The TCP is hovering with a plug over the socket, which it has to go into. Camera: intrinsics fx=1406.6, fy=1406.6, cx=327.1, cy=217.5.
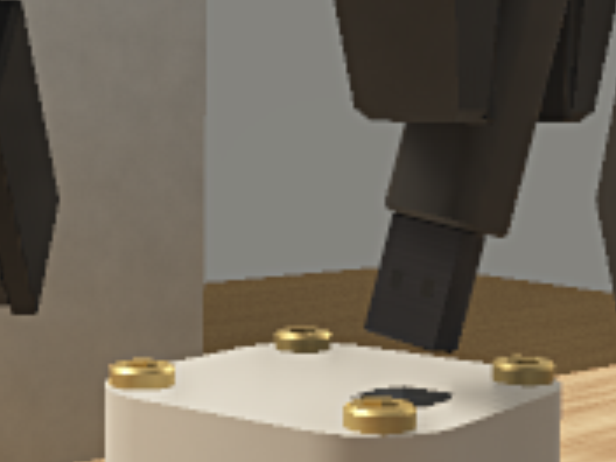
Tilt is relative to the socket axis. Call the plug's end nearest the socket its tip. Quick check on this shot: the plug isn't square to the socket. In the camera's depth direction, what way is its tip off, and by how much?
Toward the camera, 4°
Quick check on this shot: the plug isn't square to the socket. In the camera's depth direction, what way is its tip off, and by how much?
Toward the camera, 4°
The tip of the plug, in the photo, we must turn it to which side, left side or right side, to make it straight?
right
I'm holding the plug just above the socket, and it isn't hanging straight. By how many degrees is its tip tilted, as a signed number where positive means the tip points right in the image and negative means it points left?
-13°
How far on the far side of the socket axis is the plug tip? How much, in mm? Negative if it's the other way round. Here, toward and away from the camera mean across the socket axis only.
+0.7
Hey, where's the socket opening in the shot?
[407, 395]
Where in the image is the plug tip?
[415, 342]
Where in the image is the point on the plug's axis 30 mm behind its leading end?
[490, 46]
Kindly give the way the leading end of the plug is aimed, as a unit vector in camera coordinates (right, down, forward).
[-0.24, 0.97, 0.02]
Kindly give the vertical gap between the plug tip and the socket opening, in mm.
5.2 mm
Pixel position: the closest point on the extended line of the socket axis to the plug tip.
[409, 343]
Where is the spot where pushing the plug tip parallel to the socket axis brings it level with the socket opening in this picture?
[414, 394]
